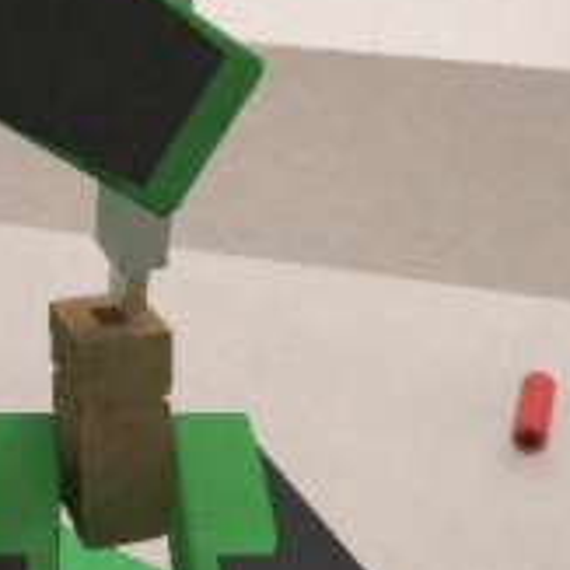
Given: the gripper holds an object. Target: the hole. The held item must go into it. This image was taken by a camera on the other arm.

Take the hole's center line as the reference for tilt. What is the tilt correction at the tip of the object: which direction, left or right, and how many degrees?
Right, 4°
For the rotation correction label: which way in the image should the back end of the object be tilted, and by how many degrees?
Left, 4°
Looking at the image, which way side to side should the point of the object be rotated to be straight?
Right
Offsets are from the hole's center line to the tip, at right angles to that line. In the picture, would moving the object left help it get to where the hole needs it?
Yes
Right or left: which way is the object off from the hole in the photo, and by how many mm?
Right, 1.8 mm
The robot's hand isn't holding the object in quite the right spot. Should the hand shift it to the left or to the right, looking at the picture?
It should shift it to the left.
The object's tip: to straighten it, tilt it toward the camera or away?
Toward, by 14°.
